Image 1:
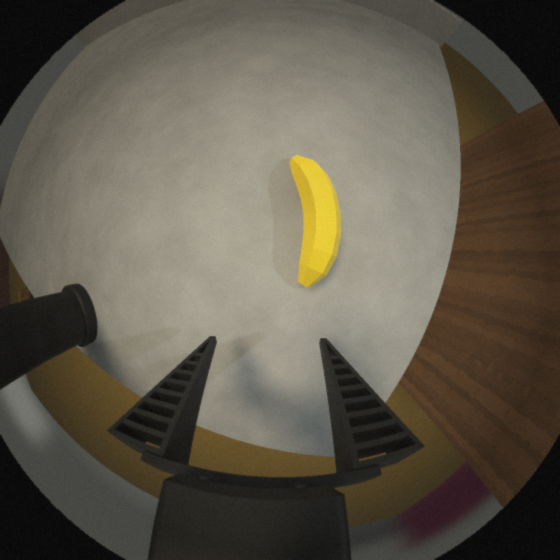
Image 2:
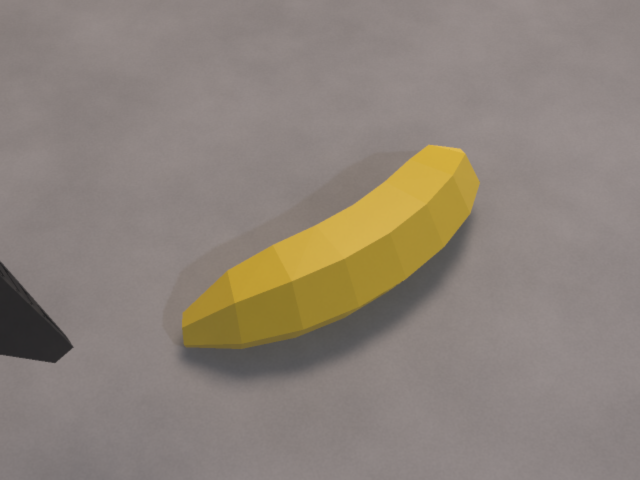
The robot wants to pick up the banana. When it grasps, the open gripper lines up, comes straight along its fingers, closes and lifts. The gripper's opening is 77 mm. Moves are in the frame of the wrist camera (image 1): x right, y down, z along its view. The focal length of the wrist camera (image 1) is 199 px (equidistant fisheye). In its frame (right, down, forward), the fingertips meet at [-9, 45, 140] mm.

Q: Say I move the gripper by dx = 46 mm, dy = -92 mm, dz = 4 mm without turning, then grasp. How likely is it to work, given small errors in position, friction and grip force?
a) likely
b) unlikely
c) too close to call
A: c
